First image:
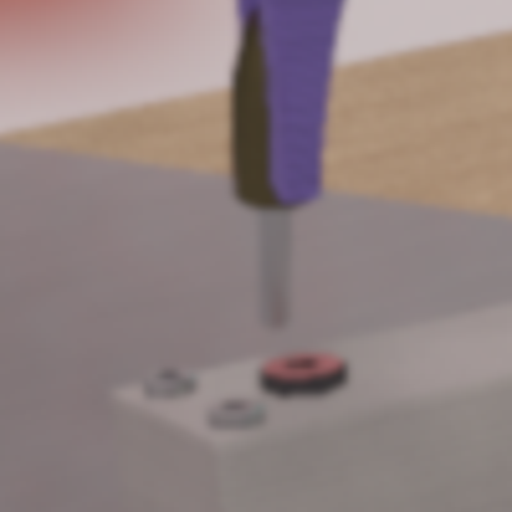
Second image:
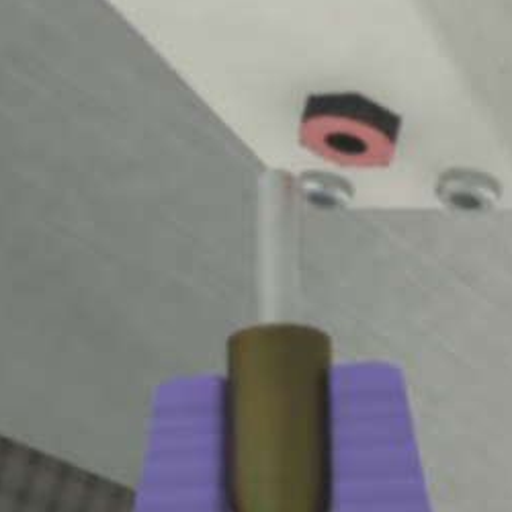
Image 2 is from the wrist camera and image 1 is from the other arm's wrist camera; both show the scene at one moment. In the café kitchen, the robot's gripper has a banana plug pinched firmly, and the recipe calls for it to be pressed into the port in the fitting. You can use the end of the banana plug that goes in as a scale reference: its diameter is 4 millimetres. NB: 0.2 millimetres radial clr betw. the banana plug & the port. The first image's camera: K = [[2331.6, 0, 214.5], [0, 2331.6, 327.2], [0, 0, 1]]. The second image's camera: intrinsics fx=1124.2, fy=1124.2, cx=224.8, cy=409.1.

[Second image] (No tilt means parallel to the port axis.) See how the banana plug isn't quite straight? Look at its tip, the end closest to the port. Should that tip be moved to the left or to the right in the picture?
Right
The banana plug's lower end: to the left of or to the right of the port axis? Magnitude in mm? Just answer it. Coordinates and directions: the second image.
6 mm left
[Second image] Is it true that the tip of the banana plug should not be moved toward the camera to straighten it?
No
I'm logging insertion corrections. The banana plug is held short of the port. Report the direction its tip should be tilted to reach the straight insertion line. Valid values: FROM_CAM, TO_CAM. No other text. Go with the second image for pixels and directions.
TO_CAM
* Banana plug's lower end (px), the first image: (275, 324)
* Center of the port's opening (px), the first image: (302, 364)
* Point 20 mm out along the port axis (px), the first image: (288, 199)
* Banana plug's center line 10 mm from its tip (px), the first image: (275, 251)
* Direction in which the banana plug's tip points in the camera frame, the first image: [0.02, 0.86, 0.50]
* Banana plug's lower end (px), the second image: (276, 175)
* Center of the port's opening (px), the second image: (345, 143)
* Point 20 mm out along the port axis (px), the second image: (293, 332)
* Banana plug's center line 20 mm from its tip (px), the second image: (279, 362)
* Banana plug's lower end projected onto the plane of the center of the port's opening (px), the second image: (285, 142)
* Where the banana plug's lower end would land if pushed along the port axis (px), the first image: (278, 353)
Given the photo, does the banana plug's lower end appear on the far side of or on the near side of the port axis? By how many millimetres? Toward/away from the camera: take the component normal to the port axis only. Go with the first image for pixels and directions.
6 mm to the far side
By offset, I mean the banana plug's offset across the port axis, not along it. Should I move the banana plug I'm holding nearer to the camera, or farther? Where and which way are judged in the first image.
I should move it nearer.
